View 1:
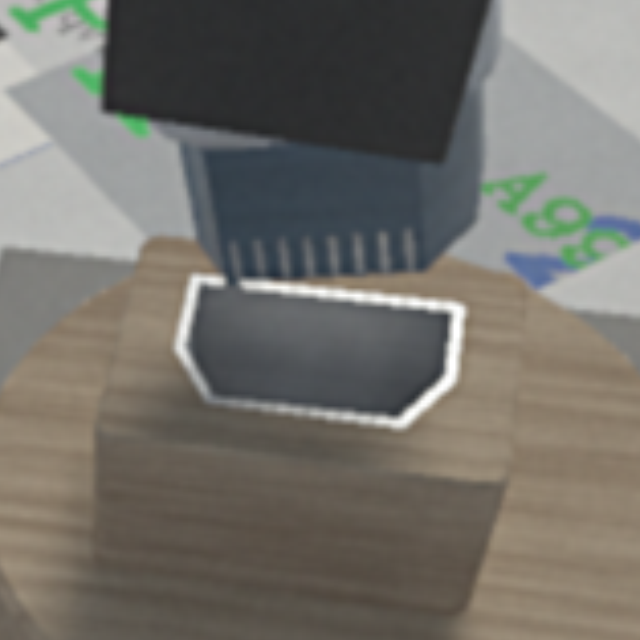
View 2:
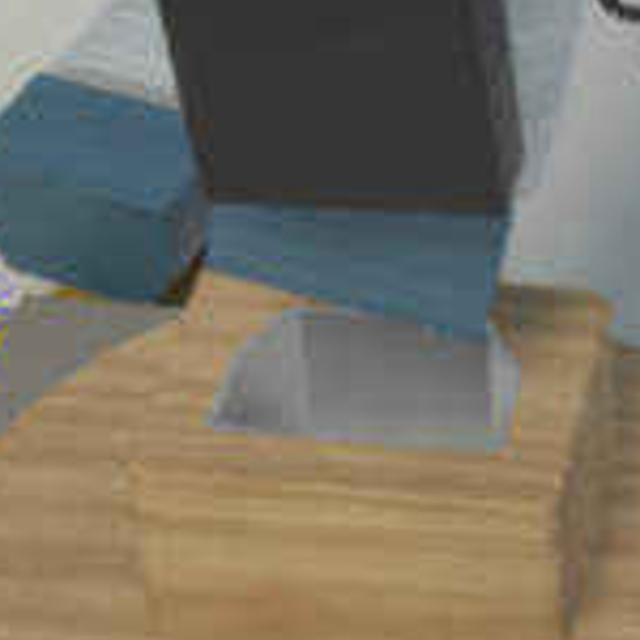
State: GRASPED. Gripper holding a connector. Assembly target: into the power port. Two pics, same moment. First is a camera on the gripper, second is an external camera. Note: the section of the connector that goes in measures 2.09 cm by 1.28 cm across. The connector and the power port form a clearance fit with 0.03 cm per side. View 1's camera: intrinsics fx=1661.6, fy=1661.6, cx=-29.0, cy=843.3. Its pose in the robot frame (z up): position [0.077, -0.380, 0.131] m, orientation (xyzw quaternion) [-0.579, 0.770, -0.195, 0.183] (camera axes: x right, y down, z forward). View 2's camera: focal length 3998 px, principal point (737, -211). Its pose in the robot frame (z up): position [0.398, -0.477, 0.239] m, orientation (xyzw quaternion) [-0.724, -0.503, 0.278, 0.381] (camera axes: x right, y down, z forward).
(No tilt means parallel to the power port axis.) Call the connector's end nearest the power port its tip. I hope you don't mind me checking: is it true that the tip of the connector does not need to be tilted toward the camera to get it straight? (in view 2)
No
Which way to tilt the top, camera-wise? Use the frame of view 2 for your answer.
Away from the camera.
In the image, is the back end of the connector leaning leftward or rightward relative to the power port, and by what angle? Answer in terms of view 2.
Rightward, 12°
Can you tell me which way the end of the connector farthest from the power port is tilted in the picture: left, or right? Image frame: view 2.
Right
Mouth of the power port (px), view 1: (315, 351)
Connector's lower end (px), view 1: (335, 224)
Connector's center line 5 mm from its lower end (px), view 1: (329, 166)
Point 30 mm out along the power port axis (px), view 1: (370, 6)
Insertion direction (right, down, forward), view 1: [0.06, 0.51, 0.86]
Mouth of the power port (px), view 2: (373, 376)
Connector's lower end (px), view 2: (361, 252)
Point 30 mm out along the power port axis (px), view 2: (344, 65)
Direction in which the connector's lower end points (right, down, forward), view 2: [-0.20, 0.79, 0.57]
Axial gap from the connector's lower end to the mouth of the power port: 12.5 mm
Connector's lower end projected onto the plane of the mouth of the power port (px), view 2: (373, 377)
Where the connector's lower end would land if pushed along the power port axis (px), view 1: (315, 350)
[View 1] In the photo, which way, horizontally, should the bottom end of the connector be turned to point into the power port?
Left
